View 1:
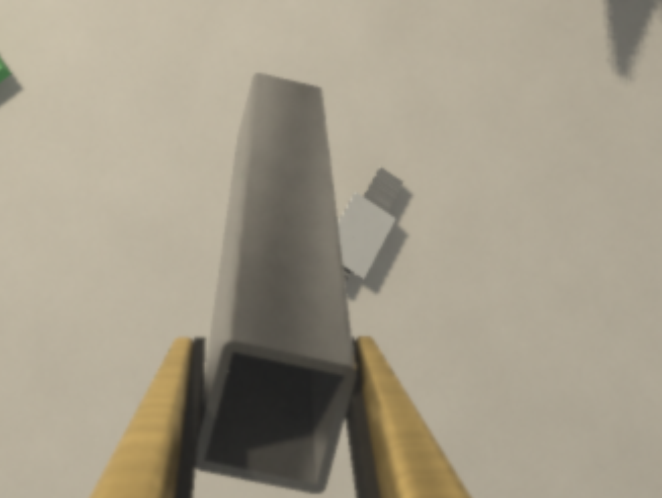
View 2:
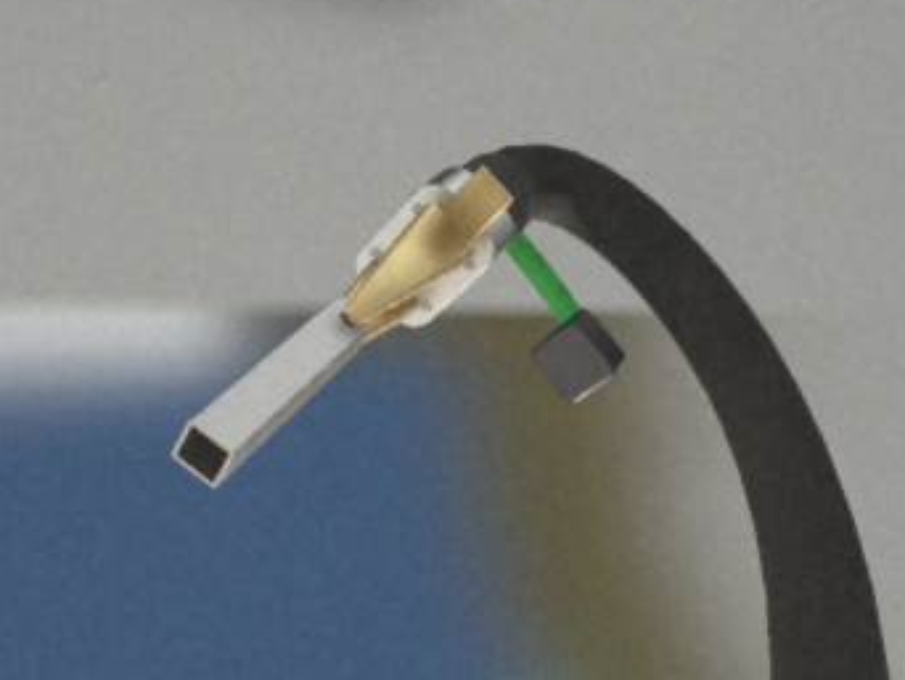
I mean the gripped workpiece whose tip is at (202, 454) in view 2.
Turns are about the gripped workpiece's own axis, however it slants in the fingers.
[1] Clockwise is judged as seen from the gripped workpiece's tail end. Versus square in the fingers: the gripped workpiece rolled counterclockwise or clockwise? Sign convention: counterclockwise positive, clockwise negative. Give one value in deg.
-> -12
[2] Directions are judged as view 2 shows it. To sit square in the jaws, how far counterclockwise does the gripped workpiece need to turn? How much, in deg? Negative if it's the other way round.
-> -12
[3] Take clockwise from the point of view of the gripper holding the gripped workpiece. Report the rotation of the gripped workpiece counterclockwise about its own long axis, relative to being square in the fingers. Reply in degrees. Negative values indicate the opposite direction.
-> -12
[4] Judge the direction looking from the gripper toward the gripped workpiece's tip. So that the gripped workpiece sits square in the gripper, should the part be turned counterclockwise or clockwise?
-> counterclockwise
